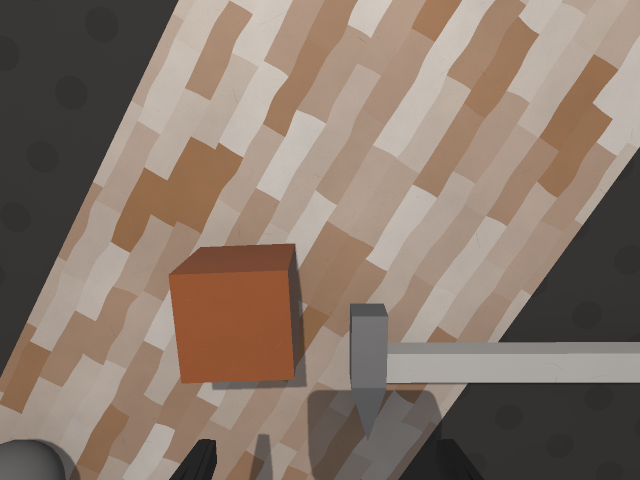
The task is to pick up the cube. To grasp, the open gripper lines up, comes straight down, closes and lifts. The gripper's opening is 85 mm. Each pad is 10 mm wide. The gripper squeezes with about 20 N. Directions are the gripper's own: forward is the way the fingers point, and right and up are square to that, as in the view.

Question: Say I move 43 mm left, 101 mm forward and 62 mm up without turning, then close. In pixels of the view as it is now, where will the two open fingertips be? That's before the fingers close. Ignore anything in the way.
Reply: (177, 239) and (324, 238)

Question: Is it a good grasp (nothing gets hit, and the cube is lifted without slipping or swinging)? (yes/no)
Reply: no

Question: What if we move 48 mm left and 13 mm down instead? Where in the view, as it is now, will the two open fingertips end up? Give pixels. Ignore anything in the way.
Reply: (97, 479) and (311, 479)

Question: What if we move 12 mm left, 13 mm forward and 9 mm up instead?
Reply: (194, 409) and (400, 409)

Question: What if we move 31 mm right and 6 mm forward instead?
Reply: (296, 440) and (508, 440)

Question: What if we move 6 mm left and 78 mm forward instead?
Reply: (237, 357) and (390, 356)

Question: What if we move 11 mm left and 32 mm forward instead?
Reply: (208, 403) and (394, 403)

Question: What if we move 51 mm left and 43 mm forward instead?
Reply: (131, 391) and (307, 391)

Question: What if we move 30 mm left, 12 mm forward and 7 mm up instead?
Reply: (148, 417) and (355, 416)

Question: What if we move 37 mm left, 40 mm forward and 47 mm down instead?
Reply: (167, 479) and (338, 479)
